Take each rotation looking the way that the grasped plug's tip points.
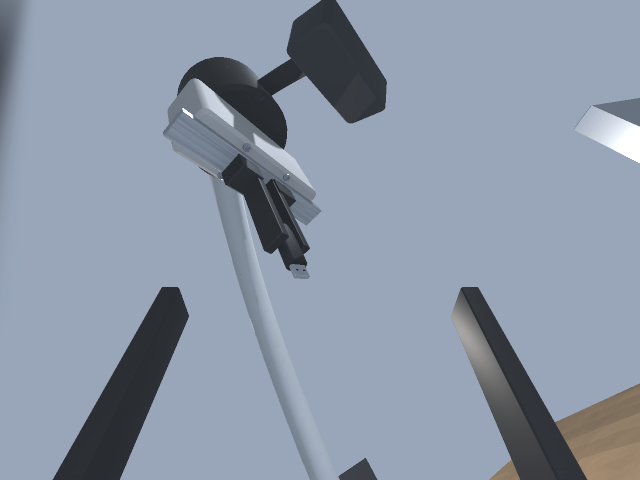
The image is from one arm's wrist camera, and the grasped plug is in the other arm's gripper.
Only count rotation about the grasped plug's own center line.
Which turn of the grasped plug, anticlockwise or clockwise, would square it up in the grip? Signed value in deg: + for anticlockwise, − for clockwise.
20
